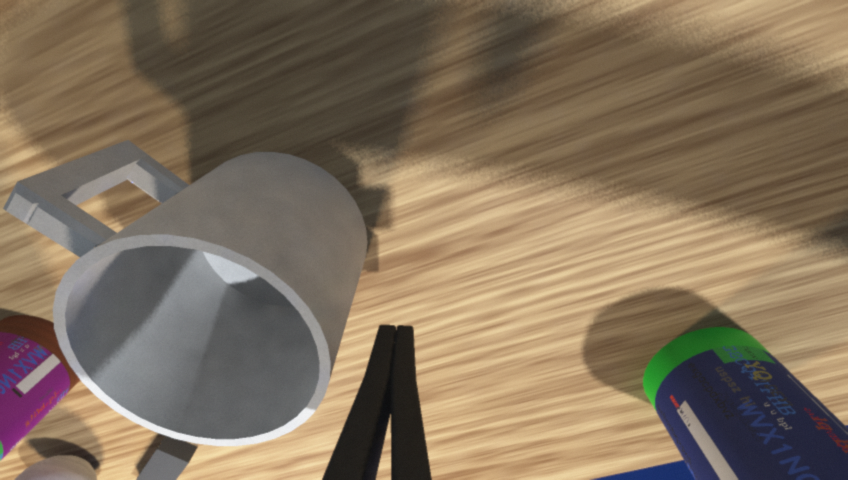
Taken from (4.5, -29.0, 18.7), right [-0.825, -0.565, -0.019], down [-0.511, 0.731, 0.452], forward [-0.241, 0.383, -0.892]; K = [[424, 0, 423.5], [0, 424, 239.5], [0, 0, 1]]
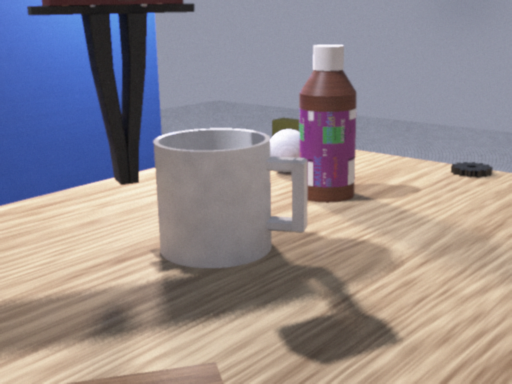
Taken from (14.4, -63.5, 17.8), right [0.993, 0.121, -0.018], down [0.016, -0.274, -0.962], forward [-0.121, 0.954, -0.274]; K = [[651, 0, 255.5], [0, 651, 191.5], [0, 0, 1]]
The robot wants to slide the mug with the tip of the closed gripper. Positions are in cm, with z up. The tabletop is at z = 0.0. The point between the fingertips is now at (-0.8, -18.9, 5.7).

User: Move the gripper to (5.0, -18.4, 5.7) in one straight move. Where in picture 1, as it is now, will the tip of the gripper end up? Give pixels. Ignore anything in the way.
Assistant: (255, 283)

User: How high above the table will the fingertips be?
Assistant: 5.7 cm

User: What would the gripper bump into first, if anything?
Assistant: The mug

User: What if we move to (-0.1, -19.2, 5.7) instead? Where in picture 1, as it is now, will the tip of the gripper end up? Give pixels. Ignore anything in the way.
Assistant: (385, 333)

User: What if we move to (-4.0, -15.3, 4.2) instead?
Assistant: (414, 403)
